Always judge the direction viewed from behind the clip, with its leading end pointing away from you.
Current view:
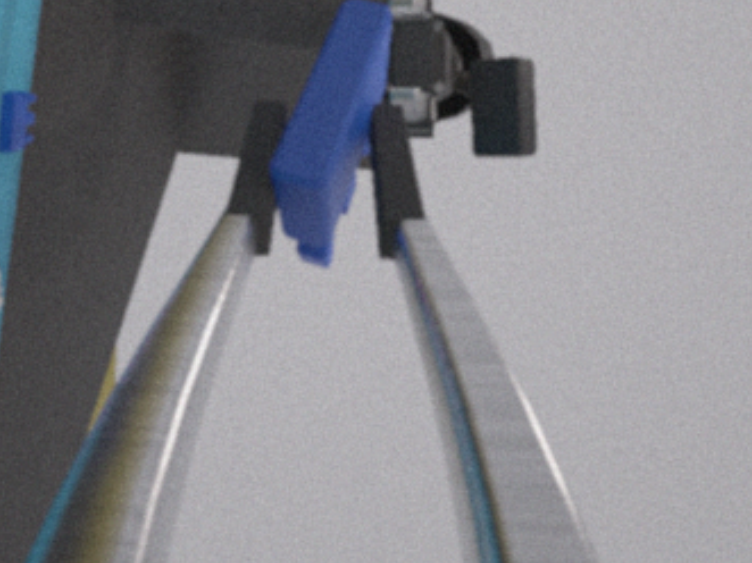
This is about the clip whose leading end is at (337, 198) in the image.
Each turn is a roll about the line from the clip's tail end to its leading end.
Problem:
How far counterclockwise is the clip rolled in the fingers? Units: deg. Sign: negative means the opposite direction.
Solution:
-17
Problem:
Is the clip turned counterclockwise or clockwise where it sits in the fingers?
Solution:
Clockwise
